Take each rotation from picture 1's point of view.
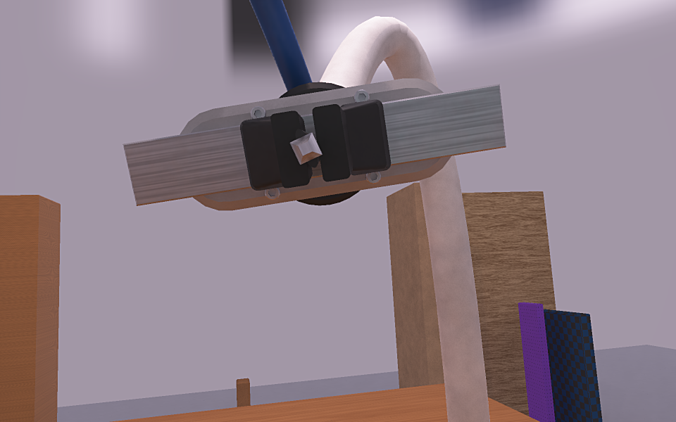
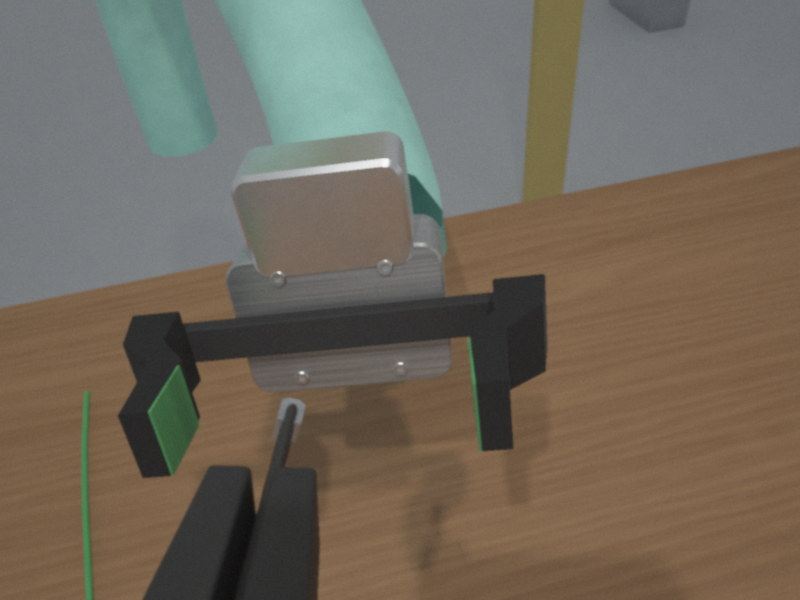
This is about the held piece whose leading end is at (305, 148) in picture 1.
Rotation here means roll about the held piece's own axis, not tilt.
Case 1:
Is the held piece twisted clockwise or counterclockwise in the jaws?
counterclockwise
